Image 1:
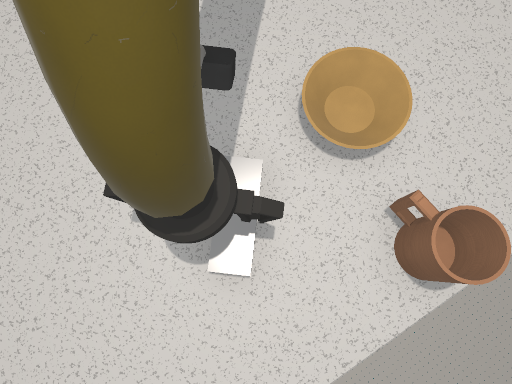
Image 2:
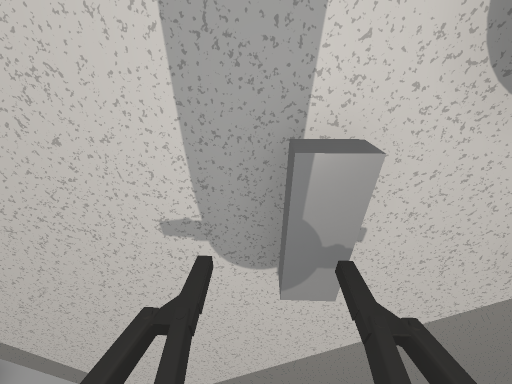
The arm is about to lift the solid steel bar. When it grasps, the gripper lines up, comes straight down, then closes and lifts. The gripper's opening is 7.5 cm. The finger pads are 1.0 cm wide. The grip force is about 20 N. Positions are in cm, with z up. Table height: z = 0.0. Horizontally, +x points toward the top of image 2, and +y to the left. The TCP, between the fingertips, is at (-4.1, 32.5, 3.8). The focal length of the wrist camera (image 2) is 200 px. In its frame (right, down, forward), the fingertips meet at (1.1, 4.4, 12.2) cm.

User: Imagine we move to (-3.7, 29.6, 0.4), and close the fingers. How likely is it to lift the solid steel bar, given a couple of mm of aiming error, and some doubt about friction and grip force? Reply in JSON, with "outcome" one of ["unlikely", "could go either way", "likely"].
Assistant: {"outcome": "likely"}

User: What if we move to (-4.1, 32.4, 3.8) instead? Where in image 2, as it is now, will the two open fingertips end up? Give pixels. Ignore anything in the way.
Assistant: (213, 261) and (337, 266)

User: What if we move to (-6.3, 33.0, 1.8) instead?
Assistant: (214, 259) and (314, 262)

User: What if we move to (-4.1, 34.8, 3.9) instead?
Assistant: (175, 262) and (298, 266)

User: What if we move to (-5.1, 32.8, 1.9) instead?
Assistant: (215, 249) and (320, 253)

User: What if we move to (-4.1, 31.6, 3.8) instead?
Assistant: (227, 261) and (351, 266)

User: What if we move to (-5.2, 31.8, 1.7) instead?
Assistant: (229, 248) and (333, 252)
